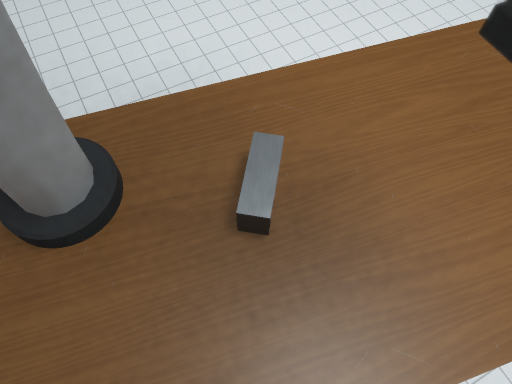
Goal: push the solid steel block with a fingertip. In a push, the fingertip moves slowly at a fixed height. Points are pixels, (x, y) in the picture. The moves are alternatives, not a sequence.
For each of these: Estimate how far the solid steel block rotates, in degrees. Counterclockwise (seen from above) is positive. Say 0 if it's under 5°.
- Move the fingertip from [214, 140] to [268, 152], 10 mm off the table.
-22
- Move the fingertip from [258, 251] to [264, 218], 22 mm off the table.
0
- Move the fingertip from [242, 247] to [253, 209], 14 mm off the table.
0
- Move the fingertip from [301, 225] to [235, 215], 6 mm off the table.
-40
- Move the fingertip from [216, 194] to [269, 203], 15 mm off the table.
35
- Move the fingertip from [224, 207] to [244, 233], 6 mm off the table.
14
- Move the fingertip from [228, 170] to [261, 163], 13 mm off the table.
-22
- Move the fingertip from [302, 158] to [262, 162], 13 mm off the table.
25
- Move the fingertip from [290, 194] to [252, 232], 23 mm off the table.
-13
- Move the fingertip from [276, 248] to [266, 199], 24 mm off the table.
0
